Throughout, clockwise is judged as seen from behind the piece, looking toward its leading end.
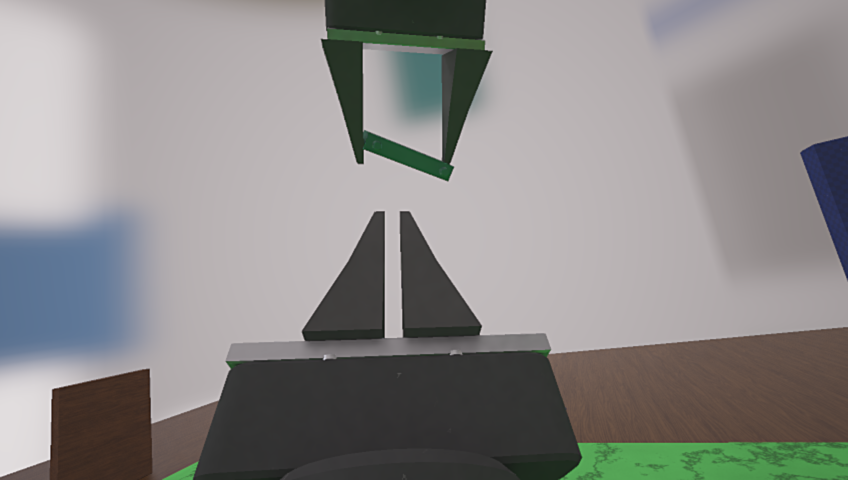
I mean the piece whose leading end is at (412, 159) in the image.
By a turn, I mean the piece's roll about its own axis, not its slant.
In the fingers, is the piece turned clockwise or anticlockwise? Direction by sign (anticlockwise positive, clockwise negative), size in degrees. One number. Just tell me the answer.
21

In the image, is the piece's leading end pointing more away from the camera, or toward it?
Toward
